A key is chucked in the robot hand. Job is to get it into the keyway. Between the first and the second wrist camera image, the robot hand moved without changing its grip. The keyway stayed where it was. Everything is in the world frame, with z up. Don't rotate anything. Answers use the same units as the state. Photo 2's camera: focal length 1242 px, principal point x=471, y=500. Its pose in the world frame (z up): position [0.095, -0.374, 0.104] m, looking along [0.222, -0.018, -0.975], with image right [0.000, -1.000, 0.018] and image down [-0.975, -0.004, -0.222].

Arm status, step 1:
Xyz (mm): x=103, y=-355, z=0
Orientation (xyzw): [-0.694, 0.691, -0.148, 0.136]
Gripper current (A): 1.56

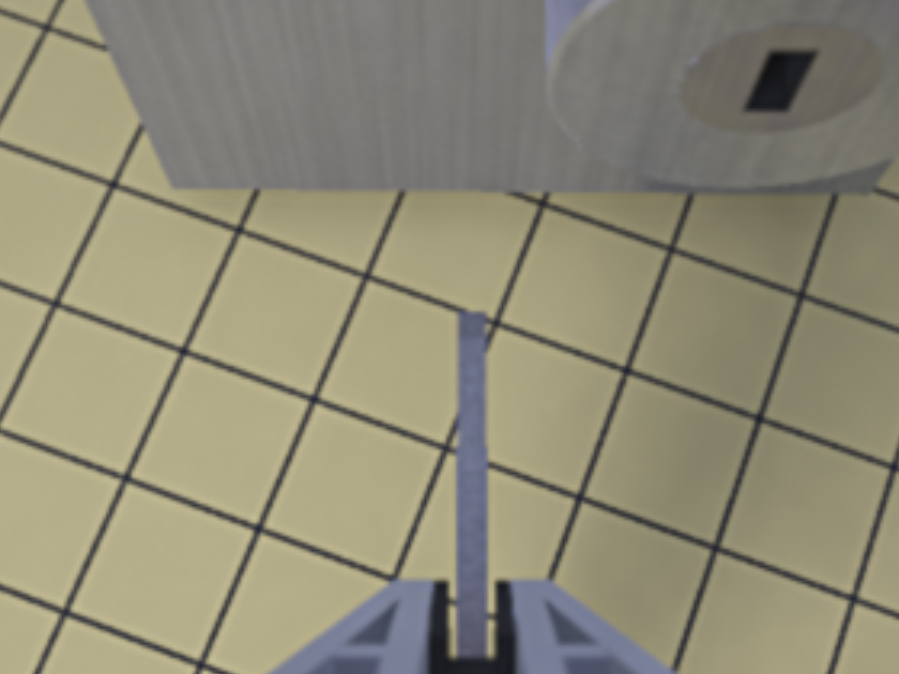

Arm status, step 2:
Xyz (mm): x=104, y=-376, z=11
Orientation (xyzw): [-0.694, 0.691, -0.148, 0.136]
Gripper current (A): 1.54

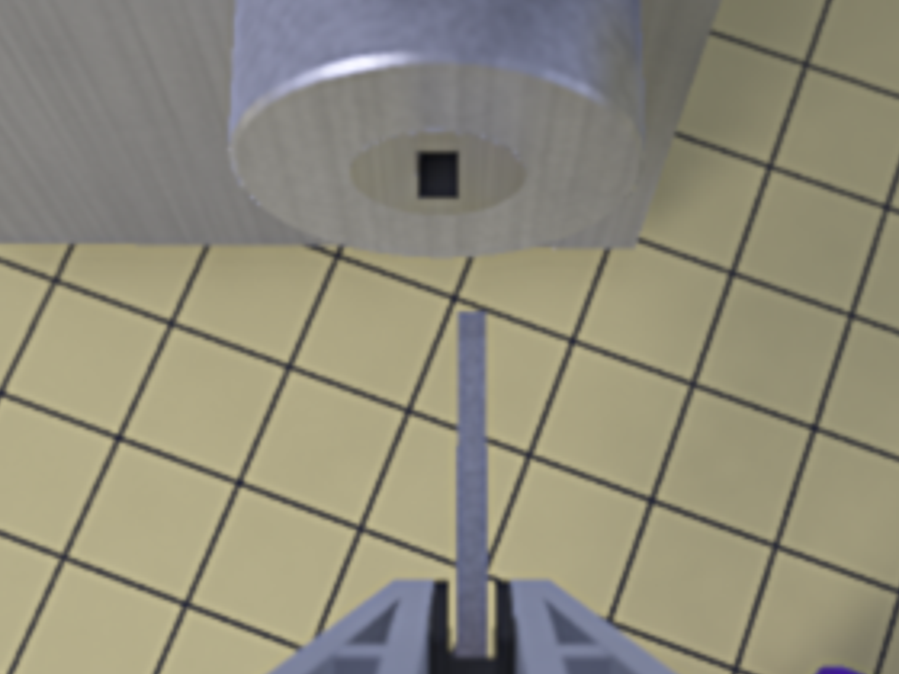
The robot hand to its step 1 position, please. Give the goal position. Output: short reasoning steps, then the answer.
Now at x=104, y=-376, z=11
Move by x=-1, y=21, z=-11
x: 104 - 1 = 103
y: -376 + 21 = -355
z: 11 - 11 = 0
Answer: x=103, y=-355, z=0
